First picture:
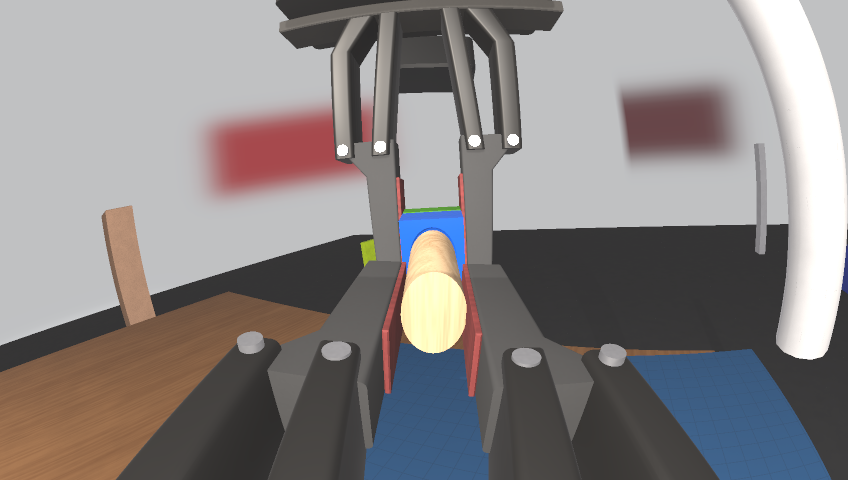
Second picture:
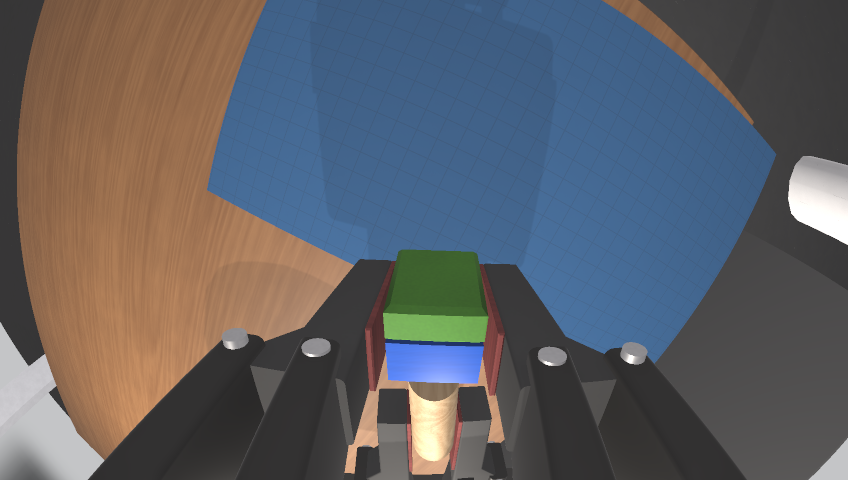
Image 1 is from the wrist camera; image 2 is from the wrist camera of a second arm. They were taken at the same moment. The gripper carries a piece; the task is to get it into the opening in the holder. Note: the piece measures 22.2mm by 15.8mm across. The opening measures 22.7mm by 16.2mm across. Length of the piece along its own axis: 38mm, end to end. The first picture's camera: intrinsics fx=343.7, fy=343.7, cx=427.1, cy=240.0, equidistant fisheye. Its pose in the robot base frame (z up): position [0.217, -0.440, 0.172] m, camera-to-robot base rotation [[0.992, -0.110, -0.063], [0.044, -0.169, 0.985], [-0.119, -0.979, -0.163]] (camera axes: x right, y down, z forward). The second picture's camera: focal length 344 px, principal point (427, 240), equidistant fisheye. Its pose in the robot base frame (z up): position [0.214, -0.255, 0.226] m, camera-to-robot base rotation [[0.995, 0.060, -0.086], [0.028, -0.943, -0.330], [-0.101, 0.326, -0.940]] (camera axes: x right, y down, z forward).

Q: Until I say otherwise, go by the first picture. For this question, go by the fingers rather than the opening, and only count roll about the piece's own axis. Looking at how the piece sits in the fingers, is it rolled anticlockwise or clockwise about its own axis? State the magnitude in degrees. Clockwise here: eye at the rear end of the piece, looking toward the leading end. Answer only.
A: 1° anticlockwise

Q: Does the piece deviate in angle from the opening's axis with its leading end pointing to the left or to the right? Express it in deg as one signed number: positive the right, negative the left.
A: -1

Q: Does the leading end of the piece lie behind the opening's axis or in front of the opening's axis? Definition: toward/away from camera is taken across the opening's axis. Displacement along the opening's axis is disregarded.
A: in front

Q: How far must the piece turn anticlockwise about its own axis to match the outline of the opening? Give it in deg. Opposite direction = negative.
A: 4

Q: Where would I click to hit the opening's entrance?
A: (433, 258)

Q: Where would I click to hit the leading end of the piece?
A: (432, 261)

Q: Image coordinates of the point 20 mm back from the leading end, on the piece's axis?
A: (433, 285)

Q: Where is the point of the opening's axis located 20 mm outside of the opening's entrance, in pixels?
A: (432, 279)

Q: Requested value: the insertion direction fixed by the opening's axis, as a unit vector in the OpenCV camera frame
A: [0.03, -0.28, 0.96]

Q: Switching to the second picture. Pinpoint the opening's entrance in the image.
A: (434, 344)

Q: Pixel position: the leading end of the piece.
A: (433, 373)

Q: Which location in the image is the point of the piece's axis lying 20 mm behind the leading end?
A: (433, 410)

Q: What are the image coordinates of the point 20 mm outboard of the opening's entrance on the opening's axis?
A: (432, 387)

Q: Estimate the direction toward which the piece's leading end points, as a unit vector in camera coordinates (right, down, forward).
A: [-0.01, -0.90, -0.43]

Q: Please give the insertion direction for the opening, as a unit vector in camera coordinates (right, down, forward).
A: [0.02, -0.90, -0.43]

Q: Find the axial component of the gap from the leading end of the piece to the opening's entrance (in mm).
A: 10

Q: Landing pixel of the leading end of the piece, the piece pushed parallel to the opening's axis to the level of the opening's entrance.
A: (434, 349)

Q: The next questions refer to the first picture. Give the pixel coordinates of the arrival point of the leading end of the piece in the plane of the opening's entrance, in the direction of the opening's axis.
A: (433, 252)
